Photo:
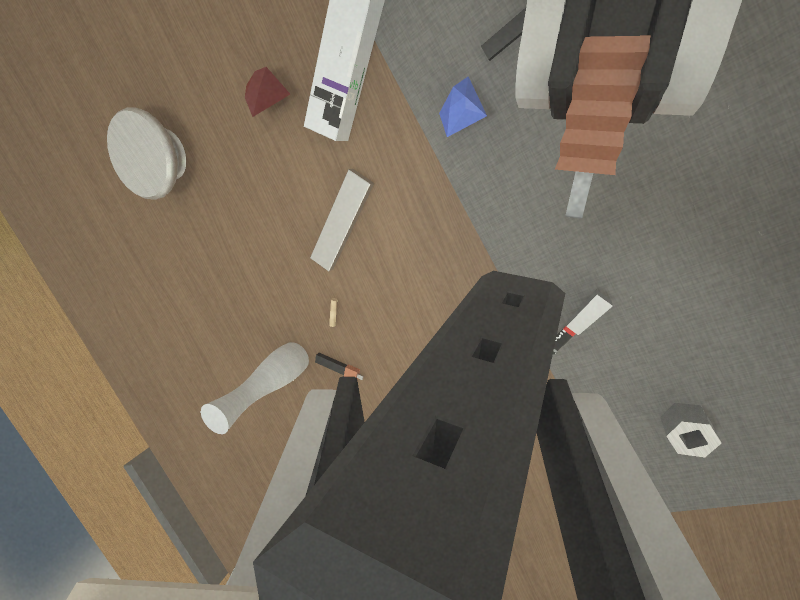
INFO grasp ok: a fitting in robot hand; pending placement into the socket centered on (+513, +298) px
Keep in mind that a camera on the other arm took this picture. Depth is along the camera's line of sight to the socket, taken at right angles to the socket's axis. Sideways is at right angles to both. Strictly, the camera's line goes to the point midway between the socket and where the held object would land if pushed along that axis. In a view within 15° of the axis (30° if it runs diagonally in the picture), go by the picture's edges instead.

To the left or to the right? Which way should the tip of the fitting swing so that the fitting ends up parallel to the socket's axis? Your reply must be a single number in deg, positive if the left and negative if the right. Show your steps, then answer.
Tip at (574, 214)
20 mm back along its center line: (616, 40)
If it were straight, that would be at (616, 40)
The difference has a component of 0.0 px to the left
At about 9.66 px/mm, that's 0.0 / 9.66 = 0.0 mm
Its tail end leans asin(0.0 / 20) = 0° that way
Final answer: 0
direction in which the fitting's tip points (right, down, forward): [-0.05, 0.90, 0.42]
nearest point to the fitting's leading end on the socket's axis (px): (530, 209)
